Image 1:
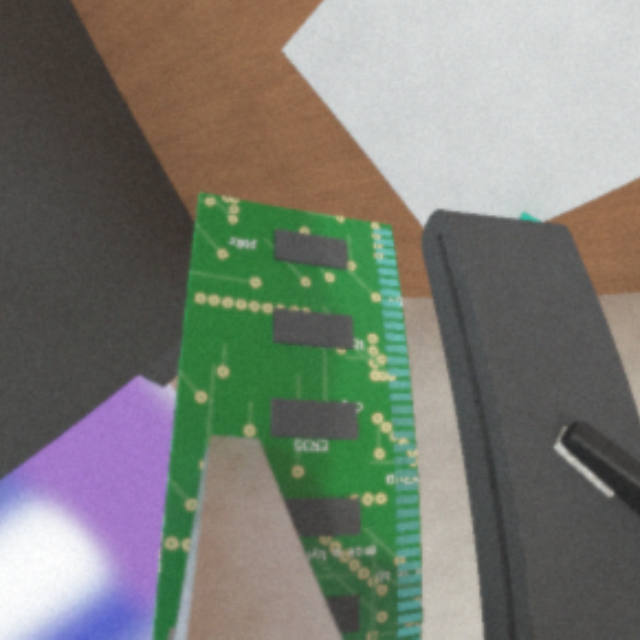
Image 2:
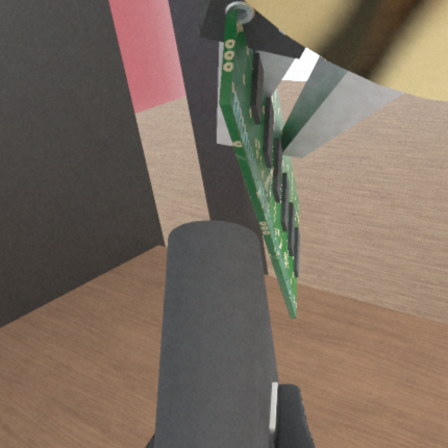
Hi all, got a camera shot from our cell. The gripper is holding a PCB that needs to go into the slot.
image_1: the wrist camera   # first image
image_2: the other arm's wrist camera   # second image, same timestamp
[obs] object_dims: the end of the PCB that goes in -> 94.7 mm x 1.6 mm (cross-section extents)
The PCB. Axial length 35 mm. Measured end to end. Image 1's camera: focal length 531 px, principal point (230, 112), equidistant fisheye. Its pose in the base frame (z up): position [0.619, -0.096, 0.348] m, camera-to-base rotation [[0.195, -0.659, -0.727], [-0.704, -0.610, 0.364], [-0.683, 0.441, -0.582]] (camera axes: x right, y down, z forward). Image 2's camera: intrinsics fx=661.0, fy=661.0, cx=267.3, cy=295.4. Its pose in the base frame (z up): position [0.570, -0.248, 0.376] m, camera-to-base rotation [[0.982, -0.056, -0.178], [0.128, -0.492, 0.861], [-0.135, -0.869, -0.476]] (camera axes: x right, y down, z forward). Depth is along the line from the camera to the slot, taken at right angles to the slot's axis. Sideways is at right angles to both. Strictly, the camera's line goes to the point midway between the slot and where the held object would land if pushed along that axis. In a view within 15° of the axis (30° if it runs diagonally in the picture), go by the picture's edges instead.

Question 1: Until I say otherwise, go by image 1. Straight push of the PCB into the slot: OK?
No. Turn the PCB 5° anticlockwise, as seen from its tail end. Move the PCB 5.6 mm toward the top of the picture and 5.8 mm further from the camera. Then guide it straight in.
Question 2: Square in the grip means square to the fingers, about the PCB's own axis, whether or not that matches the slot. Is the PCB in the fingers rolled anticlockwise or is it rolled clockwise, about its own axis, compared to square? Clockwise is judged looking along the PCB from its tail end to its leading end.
Clockwise
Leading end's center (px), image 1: (417, 495)
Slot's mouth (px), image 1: (488, 453)
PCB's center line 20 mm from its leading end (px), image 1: (283, 499)
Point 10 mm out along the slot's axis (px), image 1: (438, 458)
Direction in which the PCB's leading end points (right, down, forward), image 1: [0.97, 0.20, 0.12]
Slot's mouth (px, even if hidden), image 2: (248, 335)
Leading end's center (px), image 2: (269, 246)
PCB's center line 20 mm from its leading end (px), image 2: (273, 161)
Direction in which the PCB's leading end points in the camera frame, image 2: [-0.04, 0.94, -0.34]
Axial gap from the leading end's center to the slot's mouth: 17.2 mm
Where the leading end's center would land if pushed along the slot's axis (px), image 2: (269, 325)
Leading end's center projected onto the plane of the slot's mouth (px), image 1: (510, 482)
